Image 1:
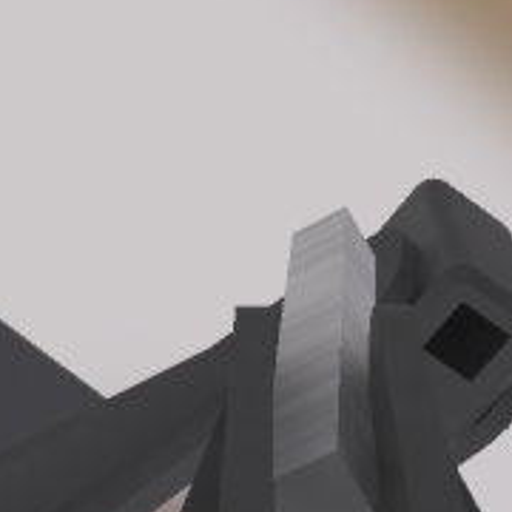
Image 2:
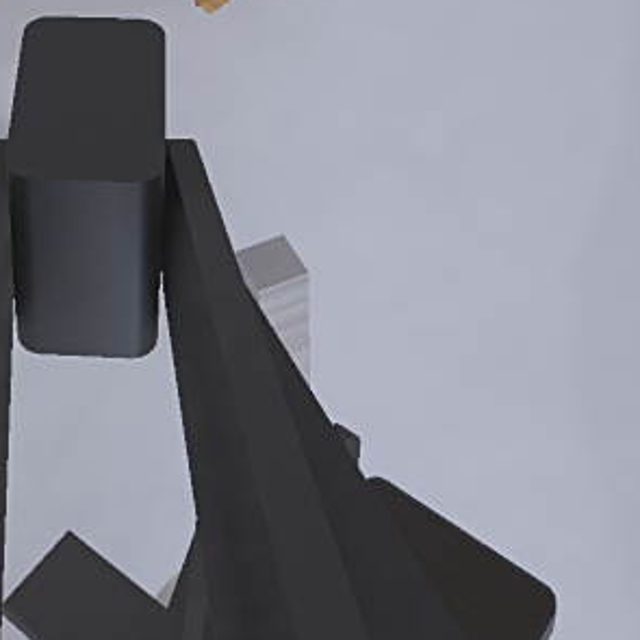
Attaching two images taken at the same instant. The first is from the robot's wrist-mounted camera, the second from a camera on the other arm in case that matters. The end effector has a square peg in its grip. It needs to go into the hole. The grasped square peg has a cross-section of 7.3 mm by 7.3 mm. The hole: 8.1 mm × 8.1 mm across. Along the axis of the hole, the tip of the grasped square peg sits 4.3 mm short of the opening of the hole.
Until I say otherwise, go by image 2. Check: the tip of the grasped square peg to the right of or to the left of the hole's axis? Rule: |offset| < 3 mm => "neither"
Right
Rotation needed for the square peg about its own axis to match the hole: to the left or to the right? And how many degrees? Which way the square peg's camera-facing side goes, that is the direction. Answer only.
Left, 23°
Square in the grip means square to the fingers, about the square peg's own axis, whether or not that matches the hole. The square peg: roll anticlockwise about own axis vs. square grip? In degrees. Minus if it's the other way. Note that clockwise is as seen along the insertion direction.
+29
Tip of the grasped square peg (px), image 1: (333, 245)
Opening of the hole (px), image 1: (466, 342)
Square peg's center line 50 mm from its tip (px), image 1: (323, 429)
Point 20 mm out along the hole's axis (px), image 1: (490, 421)
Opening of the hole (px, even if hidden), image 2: (97, 243)
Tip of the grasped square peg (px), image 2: (271, 262)
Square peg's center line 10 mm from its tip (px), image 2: (273, 310)
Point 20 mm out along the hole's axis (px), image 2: (98, 338)
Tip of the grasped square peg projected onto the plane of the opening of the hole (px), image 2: (273, 240)
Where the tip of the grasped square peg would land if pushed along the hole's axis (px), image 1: (331, 231)
